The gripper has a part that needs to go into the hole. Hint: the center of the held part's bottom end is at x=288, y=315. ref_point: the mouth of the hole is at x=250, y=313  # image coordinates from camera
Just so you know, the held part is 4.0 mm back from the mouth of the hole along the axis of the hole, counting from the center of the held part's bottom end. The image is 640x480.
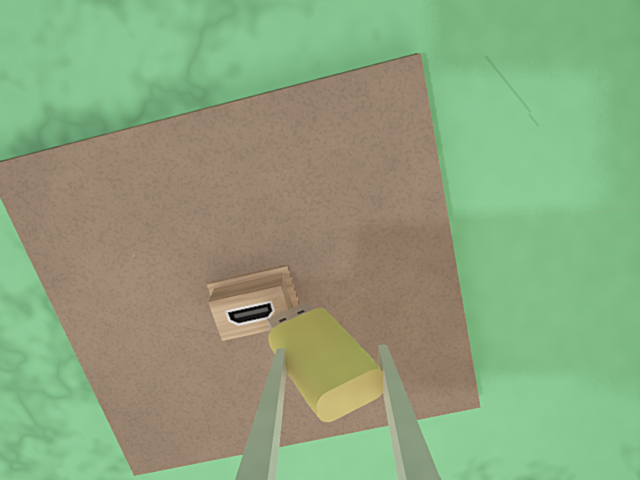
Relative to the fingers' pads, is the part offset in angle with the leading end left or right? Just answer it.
Left
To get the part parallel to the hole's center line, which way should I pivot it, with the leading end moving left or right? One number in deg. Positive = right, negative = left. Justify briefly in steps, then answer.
Leading end at x=288, y=315
30 mm back along its center line: x=329, y=367
If it were straight, that would be at x=281, y=371
The difference has a component of 46.7 px right
At about 3.76 px/mm, that's 46.7 / 3.76 = 12.4 mm
Its back end leans asin(12.4 / 30) = 24° that way, so its leading end points left
=> 24
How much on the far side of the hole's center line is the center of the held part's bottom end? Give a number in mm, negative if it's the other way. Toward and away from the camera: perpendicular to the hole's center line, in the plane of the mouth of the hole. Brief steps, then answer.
Leading end at x=288, y=315, hole at x=250, y=313
Gap along the axis ≈ 4.0 mm
Pushed straight in, it lands at x=289, y=309
Its miss has a component of 11.0 px toward the camera
Scale that way ≈ 2.73 px/mm
Offset = 11.0 / 2.73 = 4.0 mm
=> -4.0
